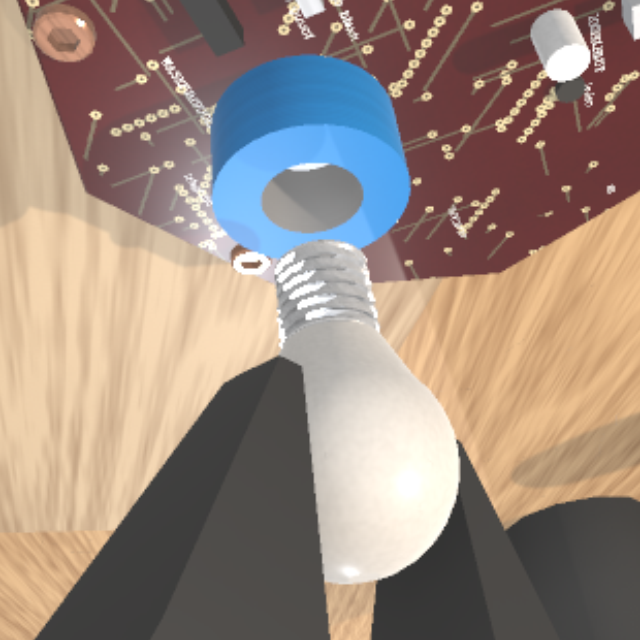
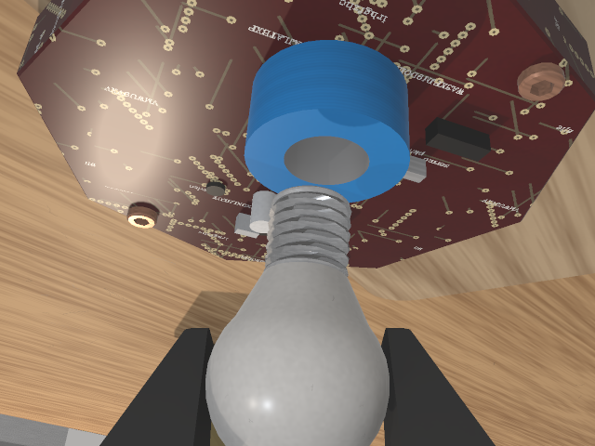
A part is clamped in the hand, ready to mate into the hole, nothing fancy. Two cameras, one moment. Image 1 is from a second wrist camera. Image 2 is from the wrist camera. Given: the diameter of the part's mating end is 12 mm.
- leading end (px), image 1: (320, 267)
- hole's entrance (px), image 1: (312, 199)
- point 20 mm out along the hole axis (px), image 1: (328, 329)
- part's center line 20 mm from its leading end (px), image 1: (341, 412)
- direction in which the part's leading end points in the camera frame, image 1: [-0.14, -0.79, 0.59]
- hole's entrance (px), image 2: (326, 161)
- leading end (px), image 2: (311, 205)
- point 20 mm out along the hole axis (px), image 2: (321, 279)
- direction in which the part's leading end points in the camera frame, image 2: [0.08, -0.88, 0.48]
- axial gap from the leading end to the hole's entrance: 9.0 mm
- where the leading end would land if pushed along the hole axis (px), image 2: (313, 154)
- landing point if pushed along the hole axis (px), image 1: (313, 213)
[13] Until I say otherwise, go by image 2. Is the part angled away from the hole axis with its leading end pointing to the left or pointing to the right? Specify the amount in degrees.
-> 1 deg right
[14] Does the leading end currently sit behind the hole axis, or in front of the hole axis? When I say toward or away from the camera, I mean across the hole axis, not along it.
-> in front
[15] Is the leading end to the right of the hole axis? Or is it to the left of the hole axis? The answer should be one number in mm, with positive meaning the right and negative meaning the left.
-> -2.0
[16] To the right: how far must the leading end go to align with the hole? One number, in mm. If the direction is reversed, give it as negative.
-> 2.0
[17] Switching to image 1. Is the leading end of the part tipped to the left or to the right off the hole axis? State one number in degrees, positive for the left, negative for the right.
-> 1
